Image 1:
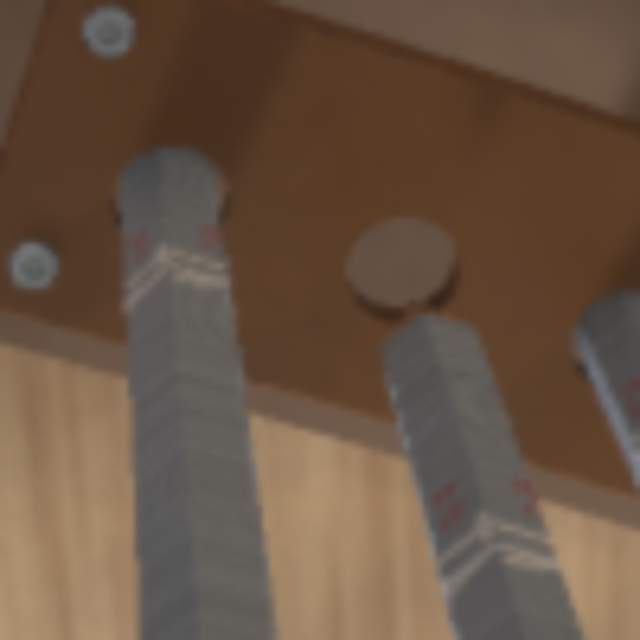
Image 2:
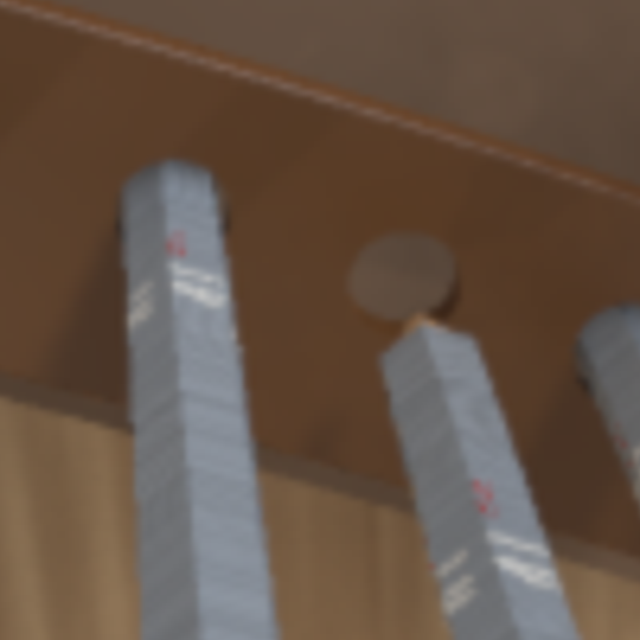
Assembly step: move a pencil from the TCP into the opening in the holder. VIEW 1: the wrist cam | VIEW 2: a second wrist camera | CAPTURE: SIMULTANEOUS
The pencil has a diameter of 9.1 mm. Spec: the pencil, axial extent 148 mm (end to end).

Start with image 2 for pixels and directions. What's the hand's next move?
It's lined up and straight, so push it straight in.
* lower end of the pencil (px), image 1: (414, 304)
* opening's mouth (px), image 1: (403, 271)
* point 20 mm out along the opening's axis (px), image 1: (429, 353)
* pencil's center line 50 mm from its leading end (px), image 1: (492, 556)
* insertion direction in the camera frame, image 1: [0.00, -0.56, 0.83]
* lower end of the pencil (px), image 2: (414, 316)
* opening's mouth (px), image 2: (405, 285)
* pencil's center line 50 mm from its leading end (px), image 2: (491, 569)
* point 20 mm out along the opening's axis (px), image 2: (431, 368)
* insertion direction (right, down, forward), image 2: [0.00, -0.56, 0.83]
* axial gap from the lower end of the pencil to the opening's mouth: 8.1 mm
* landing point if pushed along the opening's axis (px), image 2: (404, 284)
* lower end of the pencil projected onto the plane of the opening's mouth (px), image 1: (404, 272)
